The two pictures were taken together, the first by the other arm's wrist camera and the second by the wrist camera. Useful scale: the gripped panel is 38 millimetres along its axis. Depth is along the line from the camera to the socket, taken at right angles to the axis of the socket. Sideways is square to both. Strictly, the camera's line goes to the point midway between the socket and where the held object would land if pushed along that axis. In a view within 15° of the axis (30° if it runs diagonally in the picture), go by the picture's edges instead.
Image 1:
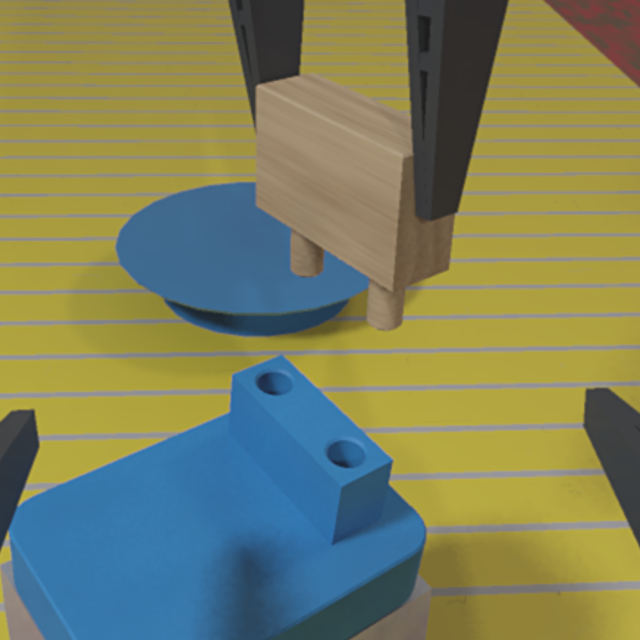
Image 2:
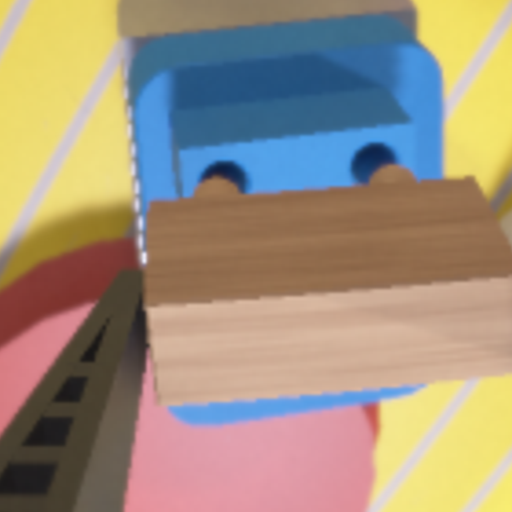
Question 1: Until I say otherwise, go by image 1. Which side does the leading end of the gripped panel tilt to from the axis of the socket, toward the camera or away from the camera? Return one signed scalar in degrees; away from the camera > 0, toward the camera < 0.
-4.5
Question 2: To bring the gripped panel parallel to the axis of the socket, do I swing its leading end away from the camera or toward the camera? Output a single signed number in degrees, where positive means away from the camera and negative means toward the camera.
4.5
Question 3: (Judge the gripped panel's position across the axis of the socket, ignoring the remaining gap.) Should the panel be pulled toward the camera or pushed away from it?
pulled
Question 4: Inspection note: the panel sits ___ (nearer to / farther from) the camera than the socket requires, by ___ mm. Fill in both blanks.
Farther from, 9 mm
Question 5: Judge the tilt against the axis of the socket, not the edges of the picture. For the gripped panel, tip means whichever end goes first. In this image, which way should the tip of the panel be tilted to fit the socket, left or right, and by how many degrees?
Left, 4.5 degrees
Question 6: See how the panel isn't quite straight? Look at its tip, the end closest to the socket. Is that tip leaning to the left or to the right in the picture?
Right
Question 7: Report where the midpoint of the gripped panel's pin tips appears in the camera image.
[344, 295]
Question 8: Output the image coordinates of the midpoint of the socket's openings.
[309, 415]
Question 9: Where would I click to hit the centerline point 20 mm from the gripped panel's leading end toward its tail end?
[348, 203]
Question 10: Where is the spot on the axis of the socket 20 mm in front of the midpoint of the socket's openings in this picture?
[319, 338]
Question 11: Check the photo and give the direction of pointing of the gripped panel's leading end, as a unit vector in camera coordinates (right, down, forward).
[-0.03, 0.88, 0.48]
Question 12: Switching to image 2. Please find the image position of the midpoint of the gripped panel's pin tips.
[304, 192]
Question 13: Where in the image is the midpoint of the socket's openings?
[300, 174]
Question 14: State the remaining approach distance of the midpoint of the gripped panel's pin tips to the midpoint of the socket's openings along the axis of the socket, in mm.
24 mm
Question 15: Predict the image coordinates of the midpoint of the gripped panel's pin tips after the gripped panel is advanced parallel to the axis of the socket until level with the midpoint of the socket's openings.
[271, 126]
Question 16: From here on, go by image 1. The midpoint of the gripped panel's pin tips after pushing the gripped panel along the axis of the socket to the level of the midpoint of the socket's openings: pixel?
[330, 389]
